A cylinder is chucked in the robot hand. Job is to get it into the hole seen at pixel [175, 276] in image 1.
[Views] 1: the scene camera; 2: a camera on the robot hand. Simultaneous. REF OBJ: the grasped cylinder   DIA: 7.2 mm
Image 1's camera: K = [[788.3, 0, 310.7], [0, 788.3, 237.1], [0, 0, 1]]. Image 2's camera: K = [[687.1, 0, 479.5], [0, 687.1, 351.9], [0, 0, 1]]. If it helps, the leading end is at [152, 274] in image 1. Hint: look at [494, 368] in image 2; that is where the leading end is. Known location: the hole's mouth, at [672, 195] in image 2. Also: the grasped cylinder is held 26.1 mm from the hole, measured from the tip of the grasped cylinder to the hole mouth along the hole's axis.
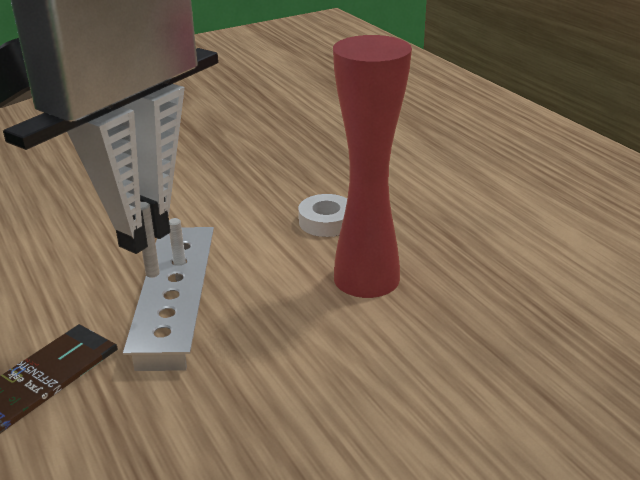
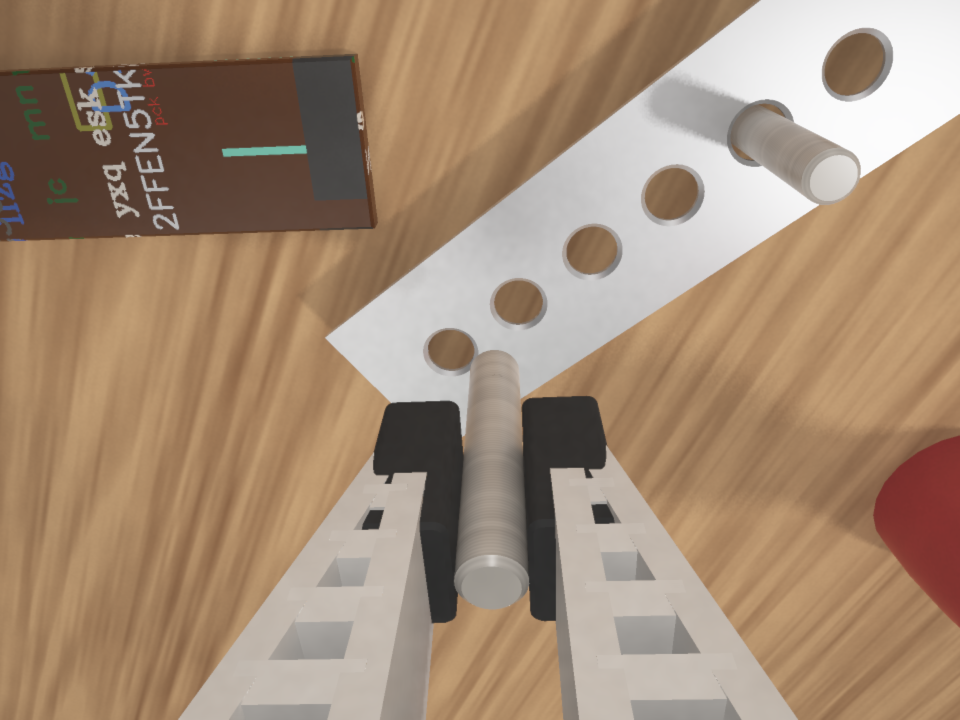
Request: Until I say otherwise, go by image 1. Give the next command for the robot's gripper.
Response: Shift the cylinder 12 mm right and 33 mm farther from the camera. Then guide it straight in.

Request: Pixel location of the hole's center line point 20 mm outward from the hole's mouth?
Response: [171, 247]

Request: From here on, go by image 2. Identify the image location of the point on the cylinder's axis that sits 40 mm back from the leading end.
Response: [491, 575]

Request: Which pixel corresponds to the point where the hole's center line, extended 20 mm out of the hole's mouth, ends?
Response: [703, 235]

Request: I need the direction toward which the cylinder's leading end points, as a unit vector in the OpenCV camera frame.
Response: [0.03, -0.48, 0.88]

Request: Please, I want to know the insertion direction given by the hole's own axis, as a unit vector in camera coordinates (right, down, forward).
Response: [0.03, -0.48, 0.88]

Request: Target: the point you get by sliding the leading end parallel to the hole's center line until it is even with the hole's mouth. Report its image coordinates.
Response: [495, 296]

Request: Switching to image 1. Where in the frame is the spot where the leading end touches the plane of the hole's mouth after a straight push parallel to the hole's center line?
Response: [159, 314]

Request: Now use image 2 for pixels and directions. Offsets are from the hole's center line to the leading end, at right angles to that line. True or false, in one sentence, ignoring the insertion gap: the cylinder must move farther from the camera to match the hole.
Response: False, it must not move farther from the camera.

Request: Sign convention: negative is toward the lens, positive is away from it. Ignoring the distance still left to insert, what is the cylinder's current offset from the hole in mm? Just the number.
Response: 8
